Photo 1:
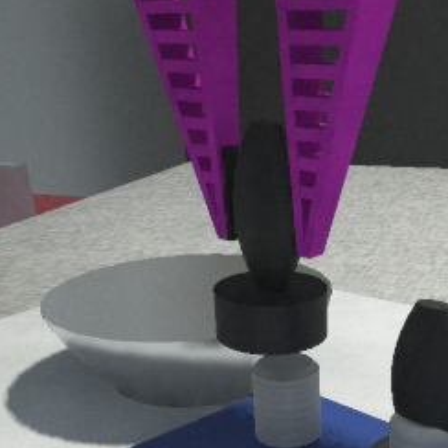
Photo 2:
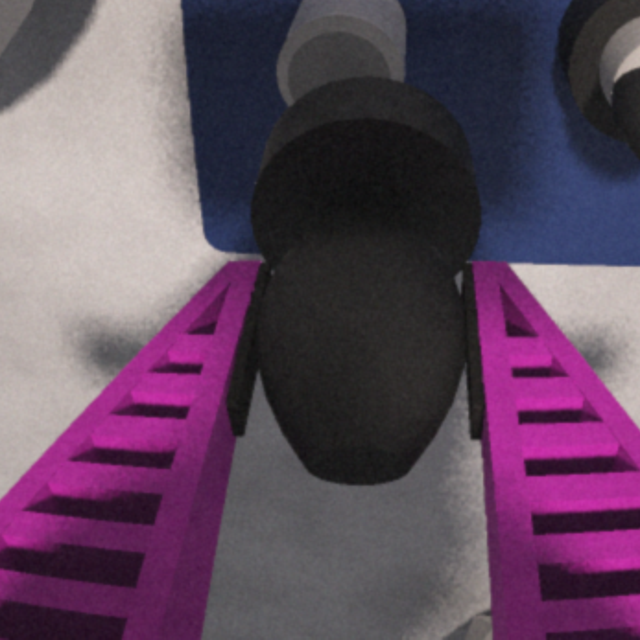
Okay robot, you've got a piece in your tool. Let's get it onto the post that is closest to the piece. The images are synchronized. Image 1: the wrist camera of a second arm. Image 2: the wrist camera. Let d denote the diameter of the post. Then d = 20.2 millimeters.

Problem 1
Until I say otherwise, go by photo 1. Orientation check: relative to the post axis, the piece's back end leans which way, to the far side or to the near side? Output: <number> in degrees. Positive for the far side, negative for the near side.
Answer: -1

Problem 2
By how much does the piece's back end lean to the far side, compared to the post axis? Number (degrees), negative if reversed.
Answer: -1
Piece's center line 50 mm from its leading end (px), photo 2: (358, 429)

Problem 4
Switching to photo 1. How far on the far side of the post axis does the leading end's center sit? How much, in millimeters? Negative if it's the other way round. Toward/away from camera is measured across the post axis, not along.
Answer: -10.0

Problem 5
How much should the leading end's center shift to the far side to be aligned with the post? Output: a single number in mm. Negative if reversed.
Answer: 10.0
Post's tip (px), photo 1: (285, 361)
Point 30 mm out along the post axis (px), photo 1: (280, 261)
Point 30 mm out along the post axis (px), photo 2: (317, 178)
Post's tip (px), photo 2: (338, 80)
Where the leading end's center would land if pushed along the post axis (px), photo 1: (274, 375)

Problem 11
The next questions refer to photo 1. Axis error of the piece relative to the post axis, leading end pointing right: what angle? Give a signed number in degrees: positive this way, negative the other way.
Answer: -1
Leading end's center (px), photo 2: (367, 172)
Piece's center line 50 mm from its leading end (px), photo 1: (266, 143)
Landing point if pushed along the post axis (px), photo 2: (371, 133)
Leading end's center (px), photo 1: (272, 334)

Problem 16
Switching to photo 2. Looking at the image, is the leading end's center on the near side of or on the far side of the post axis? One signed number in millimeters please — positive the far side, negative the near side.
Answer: 8.3
